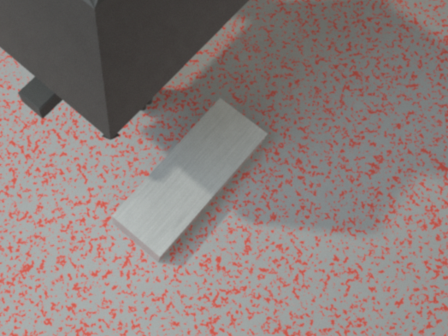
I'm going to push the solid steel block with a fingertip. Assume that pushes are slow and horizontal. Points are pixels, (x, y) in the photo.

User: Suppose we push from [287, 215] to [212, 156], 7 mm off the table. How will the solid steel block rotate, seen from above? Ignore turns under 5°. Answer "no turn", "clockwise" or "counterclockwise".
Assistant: counterclockwise
